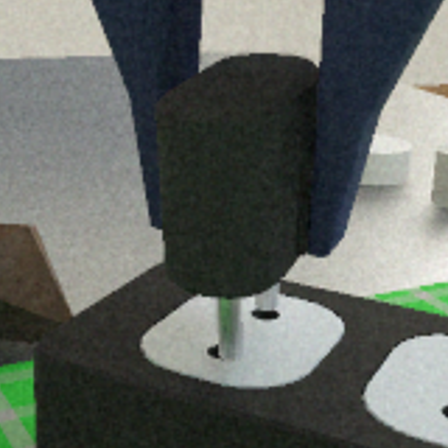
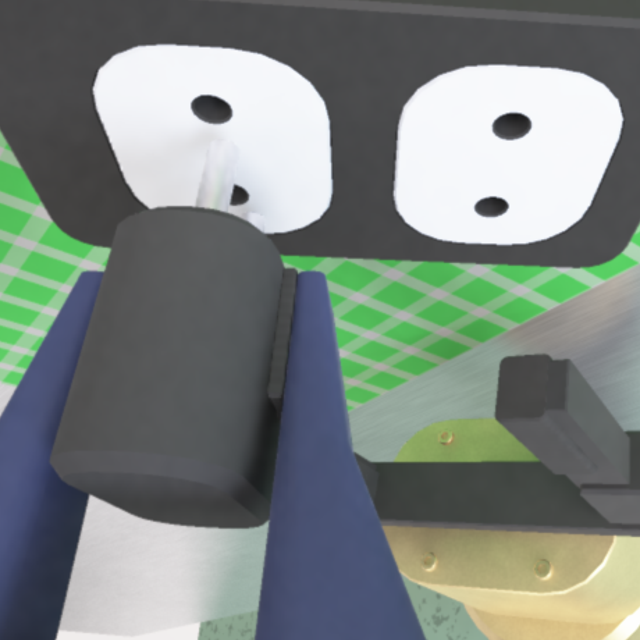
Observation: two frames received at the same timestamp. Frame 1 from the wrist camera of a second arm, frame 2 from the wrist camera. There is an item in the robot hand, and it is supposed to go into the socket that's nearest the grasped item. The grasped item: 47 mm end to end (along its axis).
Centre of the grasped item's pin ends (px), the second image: (240, 184)
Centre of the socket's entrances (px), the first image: (245, 332)
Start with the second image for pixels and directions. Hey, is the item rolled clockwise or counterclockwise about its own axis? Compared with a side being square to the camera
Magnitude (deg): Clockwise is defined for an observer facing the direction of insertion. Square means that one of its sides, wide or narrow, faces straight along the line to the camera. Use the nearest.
19 deg counterclockwise
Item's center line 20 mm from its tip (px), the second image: (216, 302)
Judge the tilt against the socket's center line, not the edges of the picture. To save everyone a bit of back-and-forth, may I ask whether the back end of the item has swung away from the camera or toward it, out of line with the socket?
Away
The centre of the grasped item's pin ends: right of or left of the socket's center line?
Right
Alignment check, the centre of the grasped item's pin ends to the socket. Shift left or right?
Left
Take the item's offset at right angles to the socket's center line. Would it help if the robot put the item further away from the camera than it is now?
No
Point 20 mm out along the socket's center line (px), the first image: (250, 231)
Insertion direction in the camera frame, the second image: [0.00, -0.83, 0.56]
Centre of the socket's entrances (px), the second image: (222, 155)
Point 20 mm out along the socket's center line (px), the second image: (199, 266)
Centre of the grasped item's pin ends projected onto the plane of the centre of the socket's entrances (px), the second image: (242, 172)
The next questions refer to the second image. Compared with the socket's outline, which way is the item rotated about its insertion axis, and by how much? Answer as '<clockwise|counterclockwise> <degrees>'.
counterclockwise 4
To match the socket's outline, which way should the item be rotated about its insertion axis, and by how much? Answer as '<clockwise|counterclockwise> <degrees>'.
clockwise 4
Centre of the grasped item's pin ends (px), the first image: (249, 330)
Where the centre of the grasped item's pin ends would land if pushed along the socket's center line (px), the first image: (249, 342)
